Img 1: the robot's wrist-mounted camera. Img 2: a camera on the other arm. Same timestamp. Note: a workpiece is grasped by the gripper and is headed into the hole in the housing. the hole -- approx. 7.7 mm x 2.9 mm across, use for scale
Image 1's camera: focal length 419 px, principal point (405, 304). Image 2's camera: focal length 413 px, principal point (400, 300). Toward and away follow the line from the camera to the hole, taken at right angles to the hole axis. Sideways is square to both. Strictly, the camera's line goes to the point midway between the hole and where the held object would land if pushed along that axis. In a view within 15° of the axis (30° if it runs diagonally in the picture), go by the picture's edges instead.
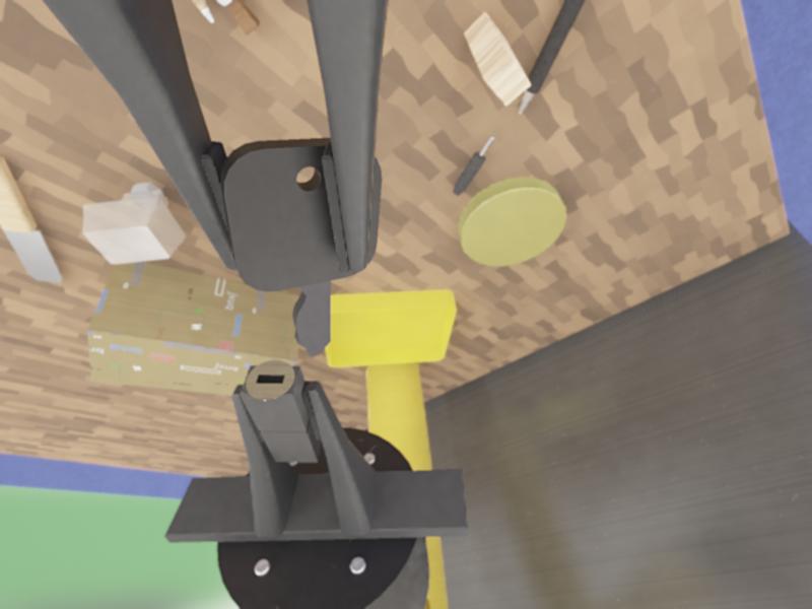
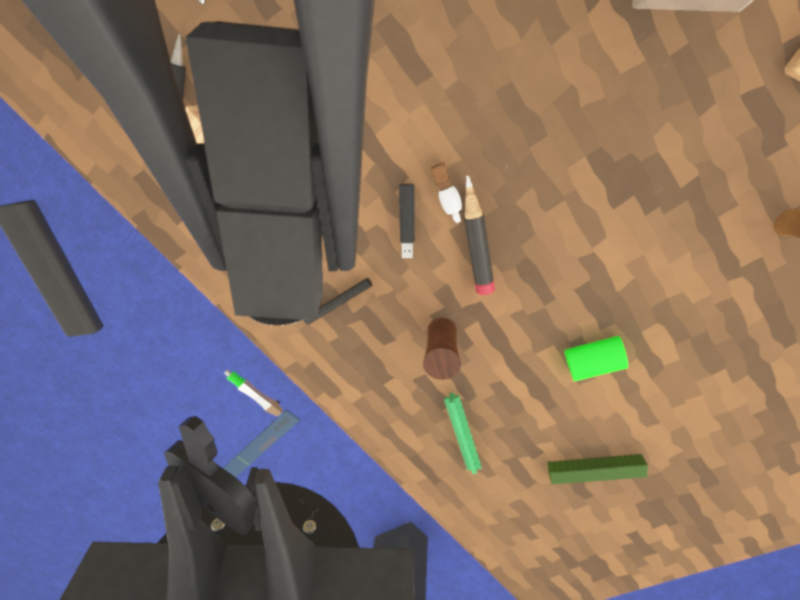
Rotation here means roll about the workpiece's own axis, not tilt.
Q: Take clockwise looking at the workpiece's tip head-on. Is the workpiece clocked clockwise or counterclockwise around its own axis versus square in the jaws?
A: clockwise
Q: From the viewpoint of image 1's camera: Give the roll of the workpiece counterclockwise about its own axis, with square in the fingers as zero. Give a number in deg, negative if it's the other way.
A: 29
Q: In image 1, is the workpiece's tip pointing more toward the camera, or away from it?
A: away
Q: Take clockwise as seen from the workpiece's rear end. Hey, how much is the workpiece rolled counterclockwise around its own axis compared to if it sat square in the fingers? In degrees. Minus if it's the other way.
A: 29
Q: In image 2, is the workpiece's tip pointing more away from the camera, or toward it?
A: toward
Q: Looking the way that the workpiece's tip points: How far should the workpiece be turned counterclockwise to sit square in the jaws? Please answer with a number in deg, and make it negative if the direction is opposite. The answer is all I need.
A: -29
